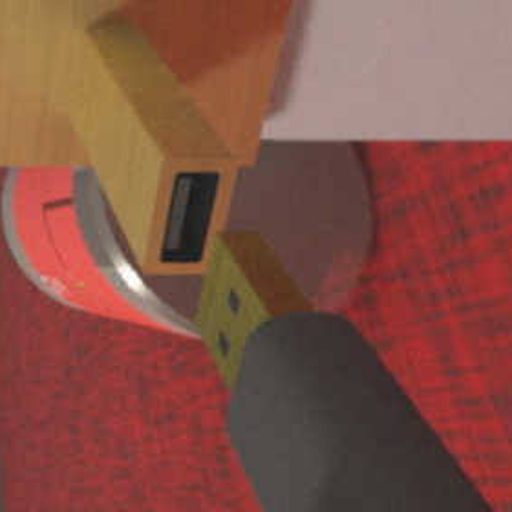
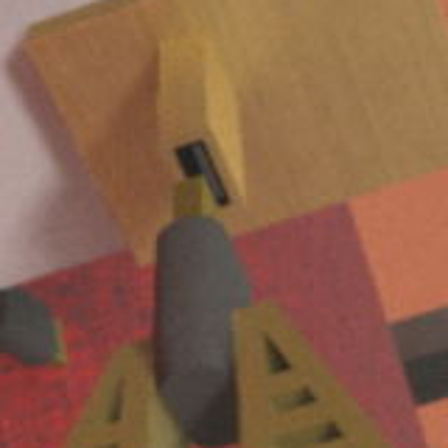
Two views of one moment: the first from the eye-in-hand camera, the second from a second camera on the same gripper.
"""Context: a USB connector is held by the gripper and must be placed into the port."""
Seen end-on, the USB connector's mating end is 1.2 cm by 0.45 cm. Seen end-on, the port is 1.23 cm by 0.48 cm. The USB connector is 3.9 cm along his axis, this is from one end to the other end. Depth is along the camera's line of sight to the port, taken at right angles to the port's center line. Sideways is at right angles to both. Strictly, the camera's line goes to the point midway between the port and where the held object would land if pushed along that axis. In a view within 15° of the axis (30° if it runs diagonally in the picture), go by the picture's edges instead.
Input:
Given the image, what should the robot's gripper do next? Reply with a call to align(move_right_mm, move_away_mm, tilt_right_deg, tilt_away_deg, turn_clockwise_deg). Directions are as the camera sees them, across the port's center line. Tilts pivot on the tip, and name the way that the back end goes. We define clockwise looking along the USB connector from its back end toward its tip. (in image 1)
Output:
align(-0.1, -0.1, 0, 0, 0)
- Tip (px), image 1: (225, 278)
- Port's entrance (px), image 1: (189, 218)
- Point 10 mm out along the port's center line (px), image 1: (229, 286)
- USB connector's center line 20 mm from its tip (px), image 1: (340, 468)
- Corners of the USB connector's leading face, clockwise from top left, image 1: (213, 229), (260, 229), (237, 323), (193, 323)
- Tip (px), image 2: (202, 212)
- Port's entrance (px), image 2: (202, 176)
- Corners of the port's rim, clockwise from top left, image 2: (171, 148), (203, 138), (232, 204), (202, 214)
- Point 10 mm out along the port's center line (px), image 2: (204, 216)
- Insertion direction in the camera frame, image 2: [-0.03, -0.52, 0.85]
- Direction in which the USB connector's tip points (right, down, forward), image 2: [-0.03, -0.52, 0.85]
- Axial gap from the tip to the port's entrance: 8.9 mm
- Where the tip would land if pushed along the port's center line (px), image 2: (201, 177)
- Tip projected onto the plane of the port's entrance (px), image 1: (190, 218)
